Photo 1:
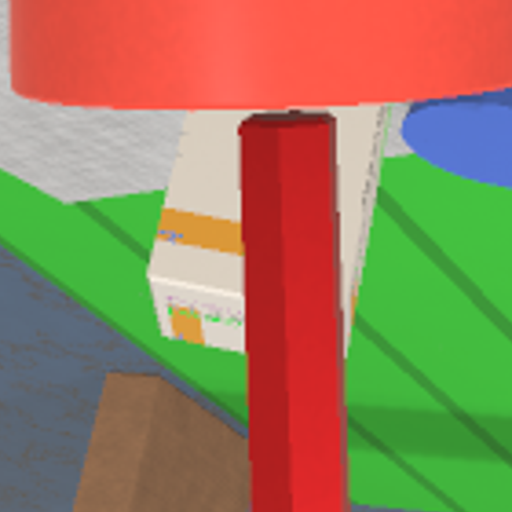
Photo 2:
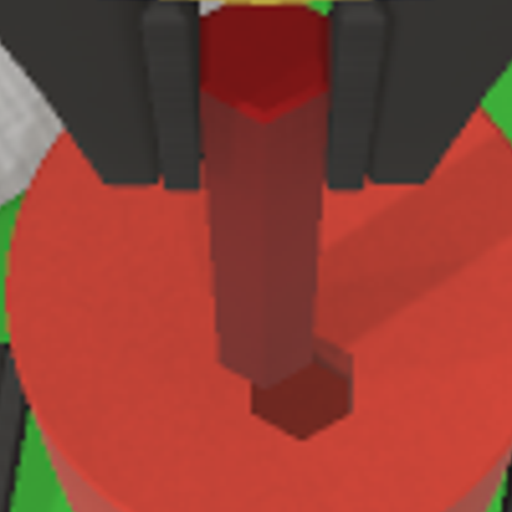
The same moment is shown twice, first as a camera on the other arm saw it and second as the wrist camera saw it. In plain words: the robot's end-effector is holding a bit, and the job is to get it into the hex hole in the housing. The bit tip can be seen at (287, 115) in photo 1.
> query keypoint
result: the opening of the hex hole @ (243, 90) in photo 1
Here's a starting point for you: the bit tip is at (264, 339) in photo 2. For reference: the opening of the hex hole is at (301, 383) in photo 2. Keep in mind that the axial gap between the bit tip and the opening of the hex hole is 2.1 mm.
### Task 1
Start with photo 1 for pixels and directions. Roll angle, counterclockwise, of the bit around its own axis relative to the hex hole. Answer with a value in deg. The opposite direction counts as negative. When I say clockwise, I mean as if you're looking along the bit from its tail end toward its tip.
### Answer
0
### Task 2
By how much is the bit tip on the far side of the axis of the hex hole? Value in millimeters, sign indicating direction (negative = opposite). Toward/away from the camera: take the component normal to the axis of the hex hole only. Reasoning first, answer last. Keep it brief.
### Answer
Photo 1: tip at (287, 115), hex hole at (243, 90)
Photo 2: tip at (264, 339), hex hole at (301, 383)
Let g be the gap along the axis, d the offset away from photo 1's camera, and s the offset to the right in photo 1
s ≈ 3.0 mm
In photo 1 it looks 1.9 mm out along the axis: 0.99 g - 0.1 d = 1.9
In photo 2 it looks 2.9 mm out along the axis: 0.22 g + 0.97 d + 0.11 s = 2.9
Solving: g = 2.1 mm, d = 2.2 mm
=> 2.2
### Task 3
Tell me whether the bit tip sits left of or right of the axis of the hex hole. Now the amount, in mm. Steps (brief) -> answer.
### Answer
Tip at (287, 115), hex hole at (243, 90)
Gap along the axis ≈ 2.1 mm
Pushed straight in, it lands at (286, 85)
Its miss has a component of 42.3 px right
Scale that way ≈ 14.06 px/mm
Offset = 42.3 / 14.06 = 3.0 mm
=> right, 3.0 mm
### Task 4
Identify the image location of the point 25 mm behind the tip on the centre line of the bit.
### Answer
(299, 474)
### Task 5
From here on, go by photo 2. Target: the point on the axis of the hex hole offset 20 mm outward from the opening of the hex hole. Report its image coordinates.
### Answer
(305, 315)
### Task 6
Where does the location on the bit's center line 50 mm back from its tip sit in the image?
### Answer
(264, 120)
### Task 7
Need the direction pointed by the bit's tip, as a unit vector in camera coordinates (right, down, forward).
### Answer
[-0.01, 0.29, 0.96]
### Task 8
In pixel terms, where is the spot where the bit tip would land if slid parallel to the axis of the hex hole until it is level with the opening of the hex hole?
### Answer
(264, 346)
